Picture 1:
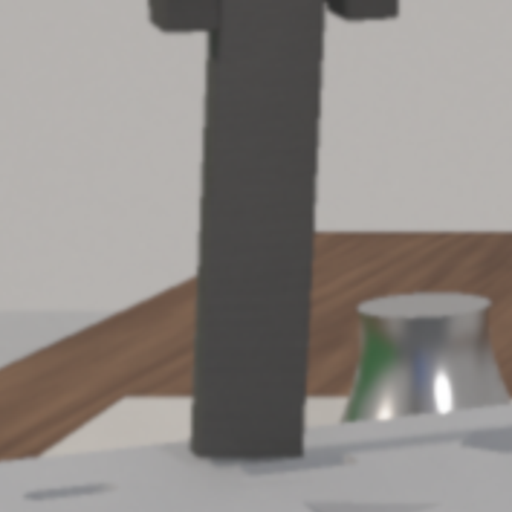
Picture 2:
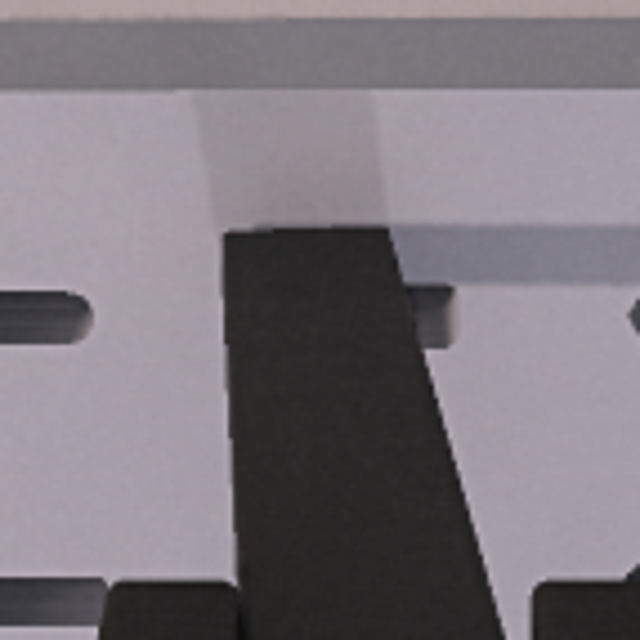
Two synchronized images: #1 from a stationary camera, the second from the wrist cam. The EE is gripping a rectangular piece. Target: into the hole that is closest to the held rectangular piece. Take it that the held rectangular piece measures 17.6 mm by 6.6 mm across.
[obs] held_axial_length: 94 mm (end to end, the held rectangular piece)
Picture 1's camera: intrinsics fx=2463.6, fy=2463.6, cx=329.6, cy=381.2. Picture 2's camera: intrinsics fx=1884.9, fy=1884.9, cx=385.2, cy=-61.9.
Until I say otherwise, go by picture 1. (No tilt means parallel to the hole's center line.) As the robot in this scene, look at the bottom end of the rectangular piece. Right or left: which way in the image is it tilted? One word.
left

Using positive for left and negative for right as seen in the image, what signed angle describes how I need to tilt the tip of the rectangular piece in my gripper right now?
-6°

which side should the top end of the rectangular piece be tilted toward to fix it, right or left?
left

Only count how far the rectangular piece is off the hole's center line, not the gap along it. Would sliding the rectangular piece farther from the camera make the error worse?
Yes

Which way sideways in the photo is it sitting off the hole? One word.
left

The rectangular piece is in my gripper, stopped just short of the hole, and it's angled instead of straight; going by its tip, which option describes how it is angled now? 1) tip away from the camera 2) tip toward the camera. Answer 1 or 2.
2

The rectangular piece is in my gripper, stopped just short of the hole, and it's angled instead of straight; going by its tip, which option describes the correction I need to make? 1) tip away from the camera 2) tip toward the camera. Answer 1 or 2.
1
